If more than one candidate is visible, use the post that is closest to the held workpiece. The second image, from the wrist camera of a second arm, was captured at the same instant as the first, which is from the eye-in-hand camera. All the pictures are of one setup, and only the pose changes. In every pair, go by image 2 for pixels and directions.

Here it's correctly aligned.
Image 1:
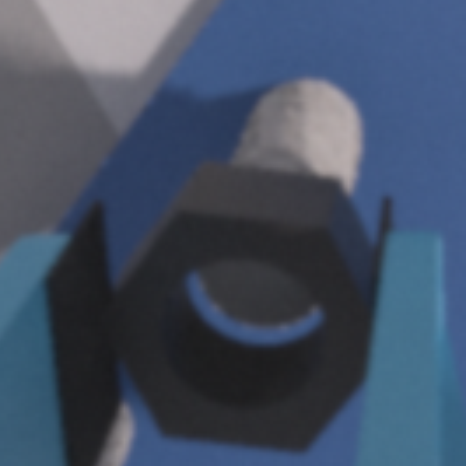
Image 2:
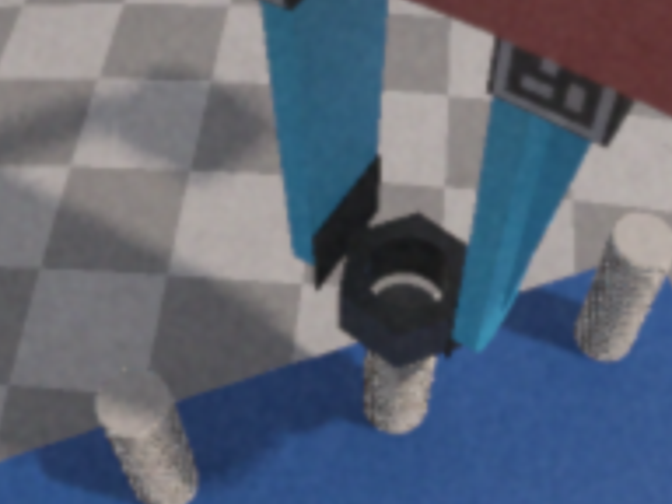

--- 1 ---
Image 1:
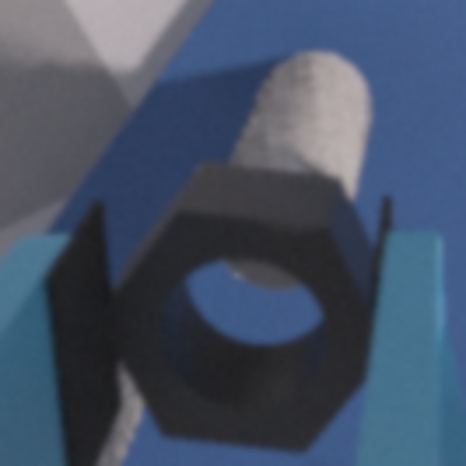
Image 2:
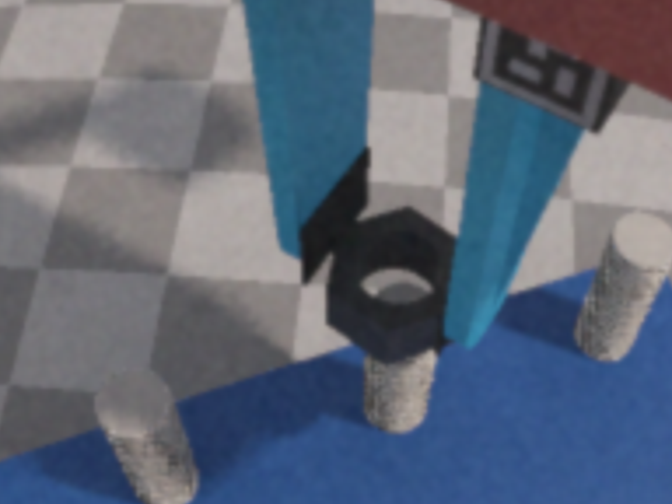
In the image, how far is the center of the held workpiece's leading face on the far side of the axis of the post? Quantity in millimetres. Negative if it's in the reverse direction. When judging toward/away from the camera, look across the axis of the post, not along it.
-2

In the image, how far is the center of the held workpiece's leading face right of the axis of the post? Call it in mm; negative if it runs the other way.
-2
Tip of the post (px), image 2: (404, 311)
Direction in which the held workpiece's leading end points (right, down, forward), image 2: [0.01, 0.41, 0.91]
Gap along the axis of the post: 6 mm

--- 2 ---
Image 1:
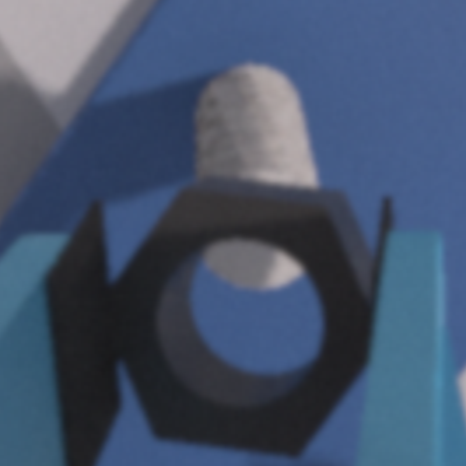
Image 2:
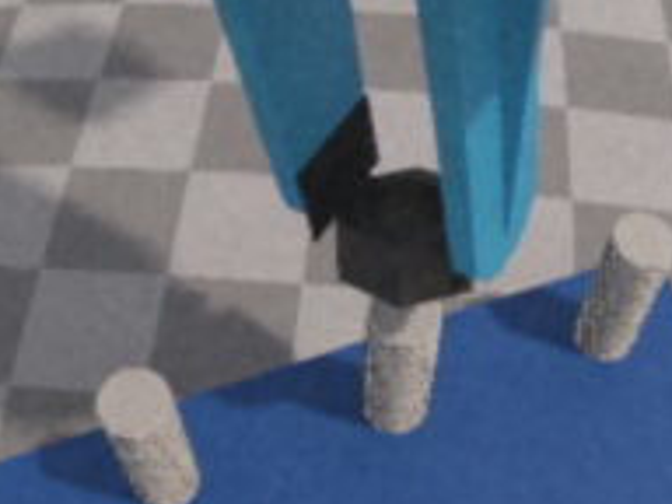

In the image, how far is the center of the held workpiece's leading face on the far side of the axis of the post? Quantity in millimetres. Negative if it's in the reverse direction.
0

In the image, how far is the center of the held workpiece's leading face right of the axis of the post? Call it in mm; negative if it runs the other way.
0
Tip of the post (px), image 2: (404, 311)
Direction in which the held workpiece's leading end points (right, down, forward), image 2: [0.05, 0.71, 0.71]
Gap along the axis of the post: 18 mm

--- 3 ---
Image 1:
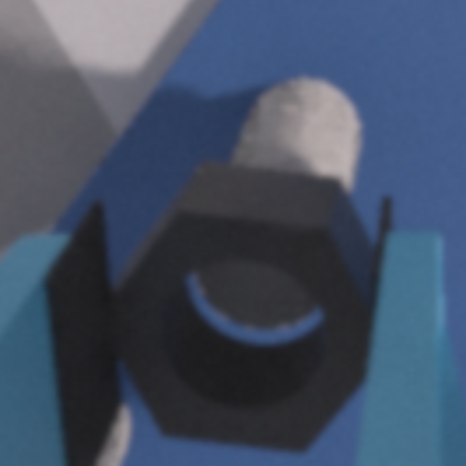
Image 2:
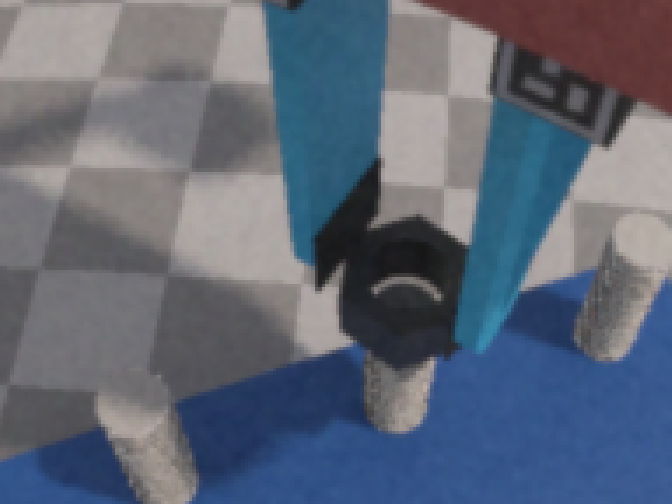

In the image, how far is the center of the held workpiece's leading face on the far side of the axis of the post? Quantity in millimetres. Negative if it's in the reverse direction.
0

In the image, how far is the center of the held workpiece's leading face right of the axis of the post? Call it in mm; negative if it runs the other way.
0
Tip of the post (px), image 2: (404, 311)
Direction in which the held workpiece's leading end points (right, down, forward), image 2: [0.02, 0.41, 0.91]
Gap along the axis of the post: 1 mm

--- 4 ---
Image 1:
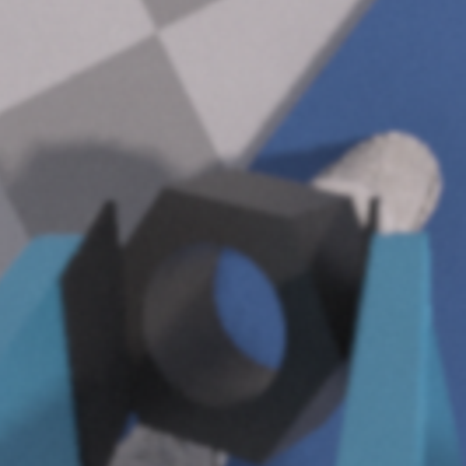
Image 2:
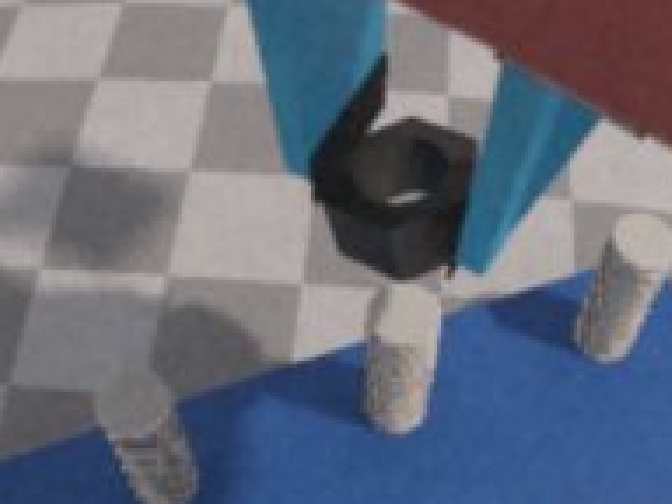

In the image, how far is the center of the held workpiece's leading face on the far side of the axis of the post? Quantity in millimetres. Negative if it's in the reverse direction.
0

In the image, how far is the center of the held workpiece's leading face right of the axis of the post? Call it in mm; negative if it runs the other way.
0
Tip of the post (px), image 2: (404, 311)
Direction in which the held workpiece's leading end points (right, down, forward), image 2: [0.24, 0.53, 0.81]
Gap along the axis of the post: 30 mm

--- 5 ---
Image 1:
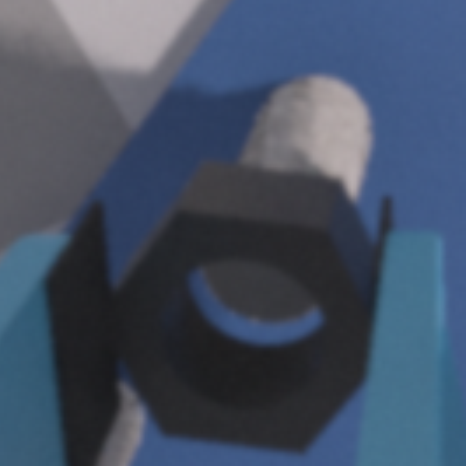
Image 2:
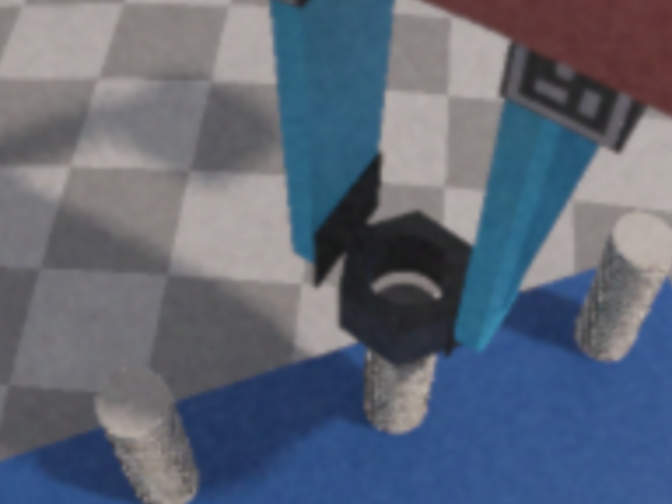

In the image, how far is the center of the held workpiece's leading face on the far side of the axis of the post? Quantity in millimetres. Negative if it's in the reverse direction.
0

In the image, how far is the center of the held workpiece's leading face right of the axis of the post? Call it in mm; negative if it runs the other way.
0
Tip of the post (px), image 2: (404, 311)
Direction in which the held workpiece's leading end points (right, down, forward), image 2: [0.01, 0.41, 0.91]
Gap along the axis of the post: 3 mm
